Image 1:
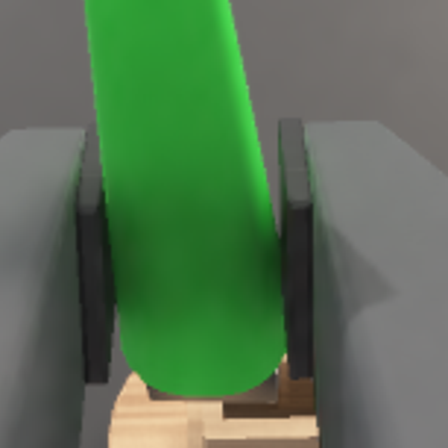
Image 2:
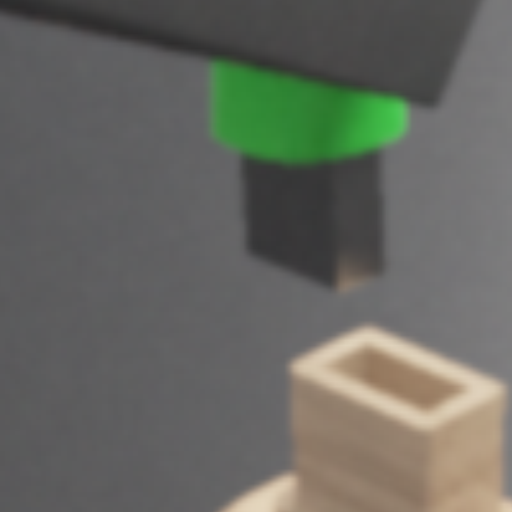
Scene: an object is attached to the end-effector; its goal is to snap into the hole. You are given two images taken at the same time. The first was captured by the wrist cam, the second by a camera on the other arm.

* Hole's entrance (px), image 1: (285, 389)
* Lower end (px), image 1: (215, 376)
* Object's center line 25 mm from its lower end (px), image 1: (195, 252)
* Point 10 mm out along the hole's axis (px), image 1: (287, 348)
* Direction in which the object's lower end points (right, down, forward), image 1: [0.07, 0.61, 0.79]
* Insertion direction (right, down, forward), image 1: [0.01, 0.59, 0.81]
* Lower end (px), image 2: (315, 264)
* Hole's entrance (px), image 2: (396, 377)
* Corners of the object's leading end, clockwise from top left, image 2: (250, 255), (294, 239), (382, 274), (337, 291)
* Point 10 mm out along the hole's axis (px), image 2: (394, 277)
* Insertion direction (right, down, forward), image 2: [-0.01, 0.89, 0.45]
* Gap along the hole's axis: 10 mm
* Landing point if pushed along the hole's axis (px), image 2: (318, 362)
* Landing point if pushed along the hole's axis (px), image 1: (217, 415)
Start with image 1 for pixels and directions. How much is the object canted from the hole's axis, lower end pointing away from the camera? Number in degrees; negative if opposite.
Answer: -1
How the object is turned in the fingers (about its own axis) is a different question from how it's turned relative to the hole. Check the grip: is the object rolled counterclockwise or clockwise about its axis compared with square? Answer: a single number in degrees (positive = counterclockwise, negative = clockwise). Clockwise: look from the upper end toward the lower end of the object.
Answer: -4
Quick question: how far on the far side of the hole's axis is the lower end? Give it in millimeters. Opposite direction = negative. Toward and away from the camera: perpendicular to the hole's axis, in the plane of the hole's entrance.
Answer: -3
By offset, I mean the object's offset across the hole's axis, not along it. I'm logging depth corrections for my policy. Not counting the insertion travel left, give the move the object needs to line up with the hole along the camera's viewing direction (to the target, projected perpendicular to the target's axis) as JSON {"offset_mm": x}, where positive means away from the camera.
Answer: {"offset_mm": 3}
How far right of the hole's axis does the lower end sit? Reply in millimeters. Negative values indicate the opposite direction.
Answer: -7
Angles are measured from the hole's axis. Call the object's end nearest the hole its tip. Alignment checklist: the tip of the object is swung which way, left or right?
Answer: right
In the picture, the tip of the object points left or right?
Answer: right
